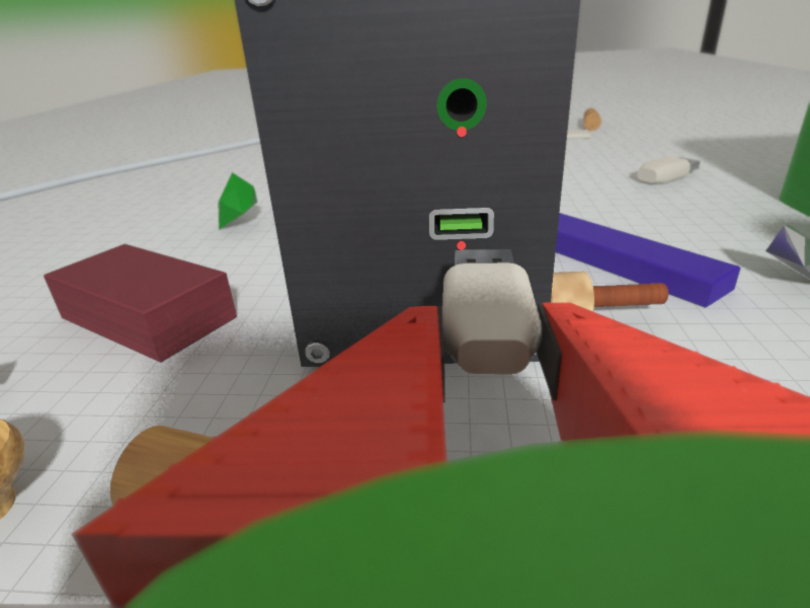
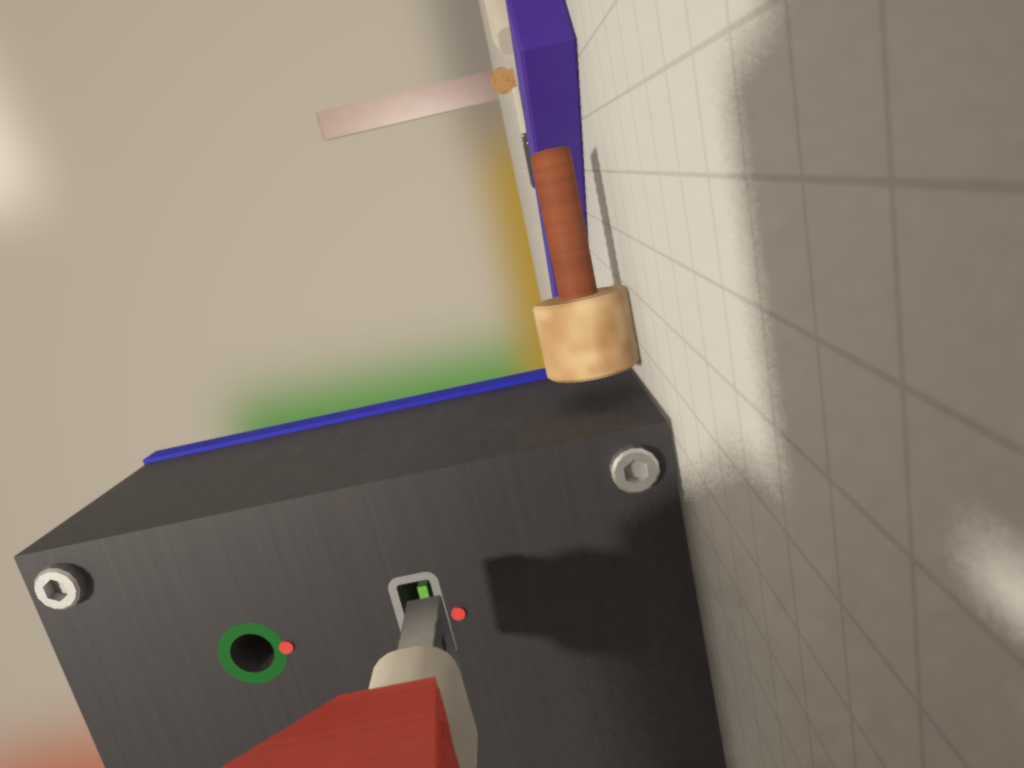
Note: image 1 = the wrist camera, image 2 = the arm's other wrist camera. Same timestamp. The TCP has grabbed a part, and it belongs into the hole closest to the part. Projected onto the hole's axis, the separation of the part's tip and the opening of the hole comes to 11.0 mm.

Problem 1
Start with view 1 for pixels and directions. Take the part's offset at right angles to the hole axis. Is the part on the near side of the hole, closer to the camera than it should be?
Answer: No
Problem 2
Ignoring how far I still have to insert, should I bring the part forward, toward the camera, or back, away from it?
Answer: I should bring it forward.
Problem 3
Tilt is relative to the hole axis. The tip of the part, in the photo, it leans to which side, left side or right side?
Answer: right
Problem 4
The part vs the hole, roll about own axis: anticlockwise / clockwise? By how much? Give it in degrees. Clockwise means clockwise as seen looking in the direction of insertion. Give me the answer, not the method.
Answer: 0.0°
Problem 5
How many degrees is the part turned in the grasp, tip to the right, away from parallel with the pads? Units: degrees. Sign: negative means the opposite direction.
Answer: +3.0
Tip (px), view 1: x=482, y=258
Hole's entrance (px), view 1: x=461, y=223
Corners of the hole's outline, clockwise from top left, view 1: x=434, y=214, x=488, y=212, x=488, y=233, x=434, y=235
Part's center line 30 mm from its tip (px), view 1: x=491, y=334
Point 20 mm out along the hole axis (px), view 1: x=467, y=259
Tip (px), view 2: x=435, y=636
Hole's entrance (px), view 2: x=423, y=619
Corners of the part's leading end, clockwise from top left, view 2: x=406, y=600, x=441, y=593, x=463, y=670, x=429, y=677
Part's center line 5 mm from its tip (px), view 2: x=431, y=662
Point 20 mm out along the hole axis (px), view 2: x=402, y=716
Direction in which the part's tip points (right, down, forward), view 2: [-0.02, -0.29, 0.96]
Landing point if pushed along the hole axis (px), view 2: x=443, y=591
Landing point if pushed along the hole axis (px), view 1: x=477, y=239
